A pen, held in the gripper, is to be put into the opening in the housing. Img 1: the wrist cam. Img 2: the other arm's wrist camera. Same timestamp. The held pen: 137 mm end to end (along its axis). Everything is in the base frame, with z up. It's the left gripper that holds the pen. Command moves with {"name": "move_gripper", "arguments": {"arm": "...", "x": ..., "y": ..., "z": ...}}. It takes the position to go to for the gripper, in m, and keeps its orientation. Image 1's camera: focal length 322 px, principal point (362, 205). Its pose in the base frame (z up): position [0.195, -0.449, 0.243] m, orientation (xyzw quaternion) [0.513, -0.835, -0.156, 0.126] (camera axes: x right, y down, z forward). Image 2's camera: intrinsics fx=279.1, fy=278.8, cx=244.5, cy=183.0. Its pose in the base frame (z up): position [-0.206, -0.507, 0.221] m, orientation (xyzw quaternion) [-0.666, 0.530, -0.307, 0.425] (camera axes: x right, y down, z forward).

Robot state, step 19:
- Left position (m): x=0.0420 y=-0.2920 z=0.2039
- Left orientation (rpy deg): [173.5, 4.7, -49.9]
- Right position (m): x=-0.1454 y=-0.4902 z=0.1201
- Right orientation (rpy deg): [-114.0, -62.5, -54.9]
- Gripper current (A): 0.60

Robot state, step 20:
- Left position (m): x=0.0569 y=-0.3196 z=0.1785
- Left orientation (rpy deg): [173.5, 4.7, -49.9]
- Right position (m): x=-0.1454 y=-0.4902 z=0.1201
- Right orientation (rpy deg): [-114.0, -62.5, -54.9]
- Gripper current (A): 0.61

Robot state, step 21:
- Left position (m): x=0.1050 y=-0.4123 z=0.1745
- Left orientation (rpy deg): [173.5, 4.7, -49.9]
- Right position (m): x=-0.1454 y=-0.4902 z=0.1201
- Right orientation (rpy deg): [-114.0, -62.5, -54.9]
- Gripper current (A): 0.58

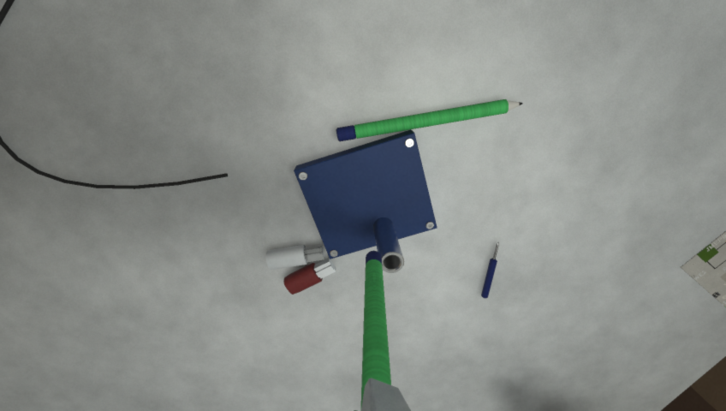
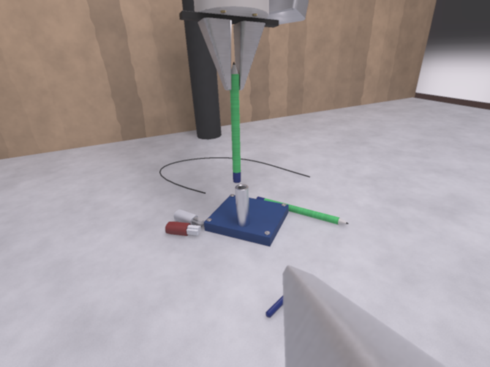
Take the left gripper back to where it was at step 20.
{"name": "move_gripper", "arguments": {"arm": "left", "x": 0.0569, "y": -0.3196, "z": 0.1785}}

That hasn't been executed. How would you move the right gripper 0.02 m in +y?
{"name": "move_gripper", "arguments": {"arm": "right", "x": -0.1454, "y": -0.4702, "z": 0.1201}}

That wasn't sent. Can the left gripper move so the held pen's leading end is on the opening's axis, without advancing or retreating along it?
{"name": "move_gripper", "arguments": {"arm": "left", "x": 0.0950, "y": -0.4208, "z": 0.1745}}
